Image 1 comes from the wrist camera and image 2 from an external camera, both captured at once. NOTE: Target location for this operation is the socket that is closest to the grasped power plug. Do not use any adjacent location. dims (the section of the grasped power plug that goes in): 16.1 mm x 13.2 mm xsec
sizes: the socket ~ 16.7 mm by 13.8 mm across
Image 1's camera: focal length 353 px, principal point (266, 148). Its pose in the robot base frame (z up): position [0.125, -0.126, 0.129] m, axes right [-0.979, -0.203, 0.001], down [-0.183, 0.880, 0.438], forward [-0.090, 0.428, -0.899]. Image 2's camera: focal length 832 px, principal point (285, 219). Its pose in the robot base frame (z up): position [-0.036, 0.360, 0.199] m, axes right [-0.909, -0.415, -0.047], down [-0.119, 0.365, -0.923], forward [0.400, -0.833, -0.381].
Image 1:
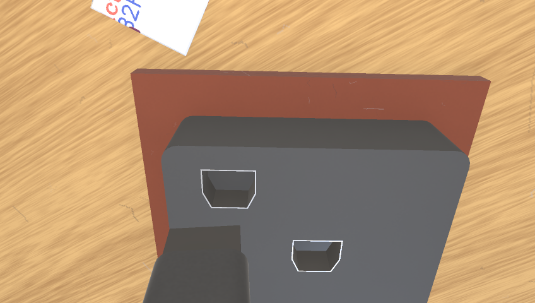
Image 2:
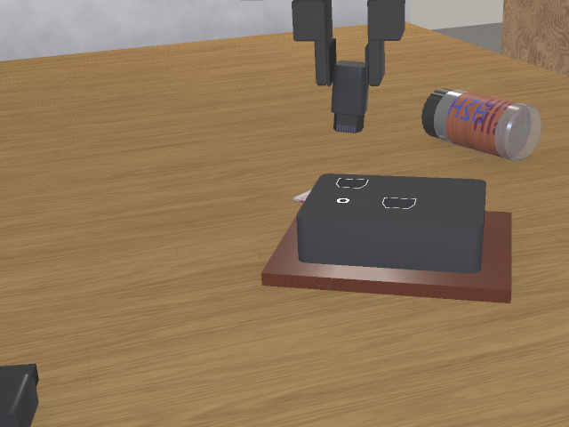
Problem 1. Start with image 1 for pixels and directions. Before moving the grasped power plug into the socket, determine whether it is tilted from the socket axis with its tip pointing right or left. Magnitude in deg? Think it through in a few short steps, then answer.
Tip at (207, 249)
10 mm back along its center line: (203, 279)
If it were straight, that would be at (200, 281)
The difference has a component of 3.2 px right
At about 4.72 px/mm, that's 3.2 / 4.72 = 0.7 mm
Its back end leans asin(0.7 / 10) = 4° that way, so its tip points left
Answer: left, 4°

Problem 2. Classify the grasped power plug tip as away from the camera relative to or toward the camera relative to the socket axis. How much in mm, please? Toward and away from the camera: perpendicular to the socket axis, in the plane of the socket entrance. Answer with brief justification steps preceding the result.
Image 1: tip at (207, 249), socket at (228, 189)
Image 2: tip at (347, 129), socket at (351, 183)
Let g be the gap along the axis, d the offset away from image 1's camera, and s the offset to the right in image 1
s ≈ -2.7 mm
In image 1 it looks 14.8 mm out along the axis: 0.55 g + 0.84 d + 0.02 s = 14.8
In image 2 it looks 30.4 mm out along the axis: 0.94 g - 0.32 d - 0.12 s = 30.4
Solving: g = 31.1 mm, d = -2.7 mm
Answer: toward, 2.7 mm

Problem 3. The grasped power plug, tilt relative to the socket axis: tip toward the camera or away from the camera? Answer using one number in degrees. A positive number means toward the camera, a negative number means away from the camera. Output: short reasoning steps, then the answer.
Tip at (207, 249)
10 mm back along its center line: (203, 279)
If it were straight, that would be at (200, 281)
The difference has a component of 2.2 px toward the camera
At about 3.42 px/mm, that's 2.2 / 3.42 = 0.6 mm
Its back end leans asin(0.6 / 10) = 3° that way, so its tip points away from the camera
Answer: -3

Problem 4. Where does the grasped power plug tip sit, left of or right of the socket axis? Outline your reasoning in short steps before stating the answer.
Tip at (207, 249), socket at (228, 189)
Gap along the axis ≈ 31.1 mm
Pushed straight in, it lands at (221, 181)
Its miss has a component of 8.5 px left
Scale that way ≈ 3.14 px/mm
Offset = 8.5 / 3.14 = 2.7 mm
Answer: left
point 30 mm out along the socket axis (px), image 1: (217, 255)
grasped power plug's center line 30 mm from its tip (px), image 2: (351, 76)
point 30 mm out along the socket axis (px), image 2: (350, 133)
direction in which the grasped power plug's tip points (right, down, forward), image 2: [-0.04, 0.93, 0.35]
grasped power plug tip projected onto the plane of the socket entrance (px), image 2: (348, 181)
